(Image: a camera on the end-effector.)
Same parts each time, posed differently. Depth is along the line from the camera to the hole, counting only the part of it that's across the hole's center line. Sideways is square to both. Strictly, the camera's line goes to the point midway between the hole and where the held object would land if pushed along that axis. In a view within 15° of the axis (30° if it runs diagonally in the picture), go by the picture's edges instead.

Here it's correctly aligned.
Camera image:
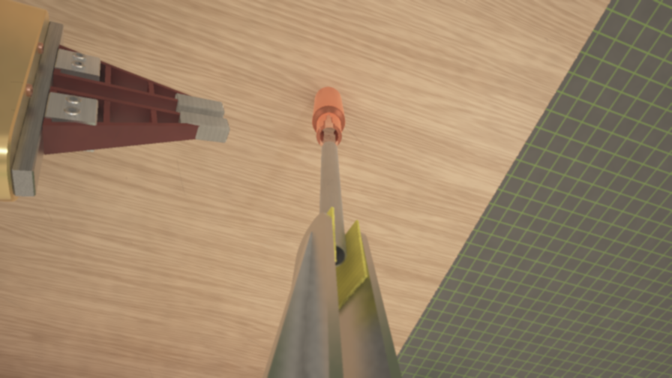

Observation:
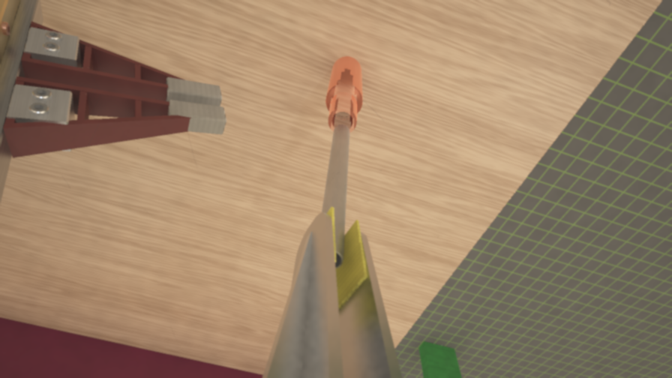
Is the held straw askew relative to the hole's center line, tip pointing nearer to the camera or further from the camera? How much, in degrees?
0°

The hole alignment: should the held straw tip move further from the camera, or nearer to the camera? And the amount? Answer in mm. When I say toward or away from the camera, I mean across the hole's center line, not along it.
4.4 mm nearer

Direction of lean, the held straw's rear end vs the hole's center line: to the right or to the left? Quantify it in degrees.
0°

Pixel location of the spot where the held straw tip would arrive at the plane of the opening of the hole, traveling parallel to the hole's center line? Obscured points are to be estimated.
(342, 127)

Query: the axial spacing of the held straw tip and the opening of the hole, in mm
6.5

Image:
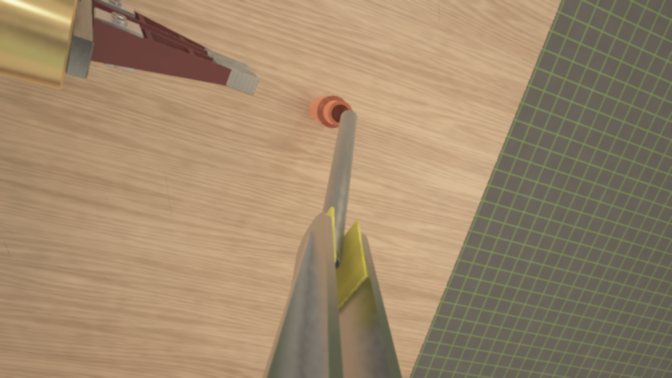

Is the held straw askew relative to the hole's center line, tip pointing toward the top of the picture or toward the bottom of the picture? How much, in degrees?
25° up

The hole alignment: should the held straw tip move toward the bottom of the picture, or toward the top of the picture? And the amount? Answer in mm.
0.8 mm up

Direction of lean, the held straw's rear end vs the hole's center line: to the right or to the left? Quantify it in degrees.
14° left

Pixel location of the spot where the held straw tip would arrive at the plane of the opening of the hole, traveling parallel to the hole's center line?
(337, 114)

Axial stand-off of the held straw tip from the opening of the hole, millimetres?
Unclear from nearly end-on: roughly 39 to 67 mm. A side view would settle it.

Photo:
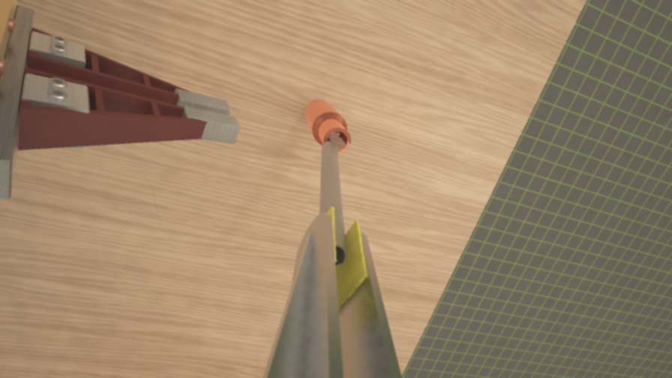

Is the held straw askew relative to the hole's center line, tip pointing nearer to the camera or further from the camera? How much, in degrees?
1° nearer

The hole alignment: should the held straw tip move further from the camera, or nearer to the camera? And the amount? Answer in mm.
0.2 mm nearer

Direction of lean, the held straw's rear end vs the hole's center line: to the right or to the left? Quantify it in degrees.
9° left

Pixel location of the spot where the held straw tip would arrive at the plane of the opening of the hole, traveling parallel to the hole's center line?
(328, 146)

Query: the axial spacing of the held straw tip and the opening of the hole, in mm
4.9

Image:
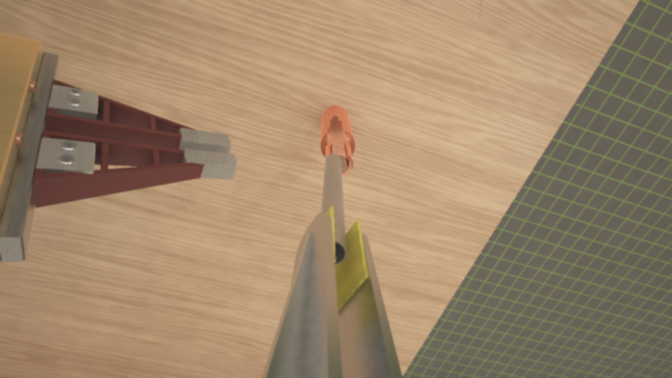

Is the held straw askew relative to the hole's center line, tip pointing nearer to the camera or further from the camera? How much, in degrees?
5° further

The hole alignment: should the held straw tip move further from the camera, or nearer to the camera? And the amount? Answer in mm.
5.2 mm further

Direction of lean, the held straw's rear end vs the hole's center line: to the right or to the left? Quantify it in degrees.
1° left

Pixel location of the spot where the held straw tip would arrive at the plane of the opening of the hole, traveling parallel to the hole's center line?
(332, 158)

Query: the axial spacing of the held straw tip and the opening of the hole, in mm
5.2

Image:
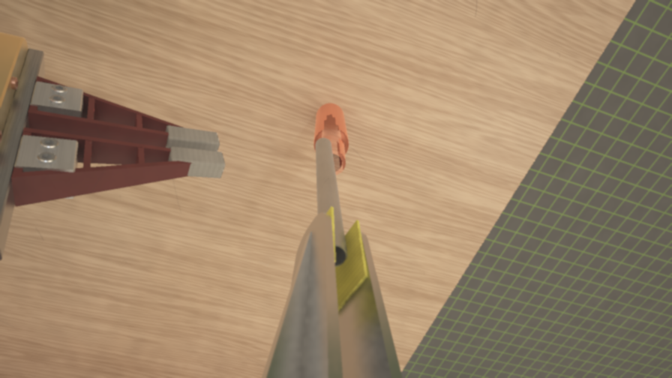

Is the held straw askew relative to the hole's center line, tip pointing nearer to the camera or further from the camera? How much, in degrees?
1° nearer

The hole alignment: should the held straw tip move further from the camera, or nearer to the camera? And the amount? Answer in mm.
14.0 mm further

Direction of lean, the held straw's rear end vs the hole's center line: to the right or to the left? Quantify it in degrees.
2° right

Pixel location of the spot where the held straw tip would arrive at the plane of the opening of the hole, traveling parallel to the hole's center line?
(323, 143)

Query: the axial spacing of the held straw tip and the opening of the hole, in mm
3.3

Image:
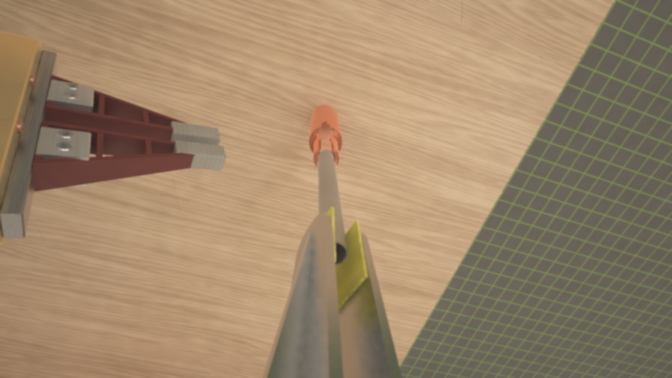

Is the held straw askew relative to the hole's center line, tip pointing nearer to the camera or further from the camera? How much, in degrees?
2° further

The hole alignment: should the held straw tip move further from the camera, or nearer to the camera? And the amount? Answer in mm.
7.4 mm further

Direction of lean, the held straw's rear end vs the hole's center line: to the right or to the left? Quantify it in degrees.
1° right

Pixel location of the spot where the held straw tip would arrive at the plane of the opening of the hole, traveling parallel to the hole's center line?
(325, 149)

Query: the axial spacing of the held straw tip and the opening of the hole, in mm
17.3

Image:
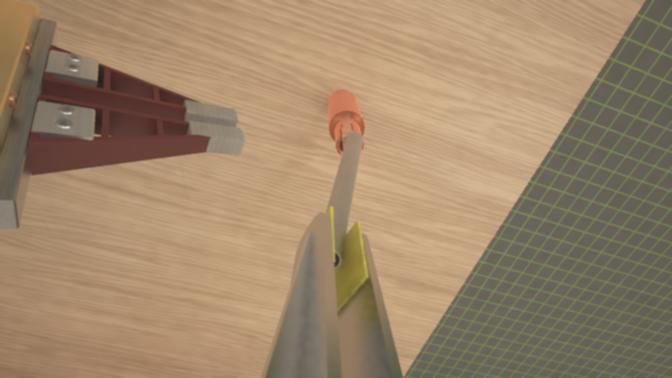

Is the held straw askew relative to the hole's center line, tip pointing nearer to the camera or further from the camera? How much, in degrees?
2° nearer

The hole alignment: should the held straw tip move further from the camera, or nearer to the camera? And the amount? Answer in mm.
4.5 mm further

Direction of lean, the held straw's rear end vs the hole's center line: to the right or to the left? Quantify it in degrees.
10° left

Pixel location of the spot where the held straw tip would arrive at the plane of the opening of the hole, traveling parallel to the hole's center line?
(354, 137)

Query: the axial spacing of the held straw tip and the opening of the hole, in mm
3.6
